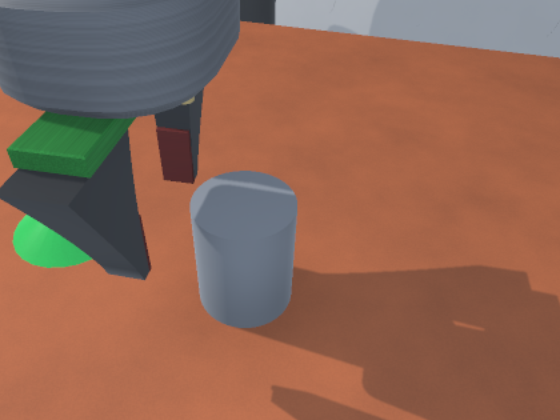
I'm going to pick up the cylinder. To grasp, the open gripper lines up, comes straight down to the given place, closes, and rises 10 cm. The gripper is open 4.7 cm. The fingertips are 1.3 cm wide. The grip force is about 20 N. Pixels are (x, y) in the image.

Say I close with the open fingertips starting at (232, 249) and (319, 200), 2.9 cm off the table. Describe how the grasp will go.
A finger hits the cylinder on the way in.
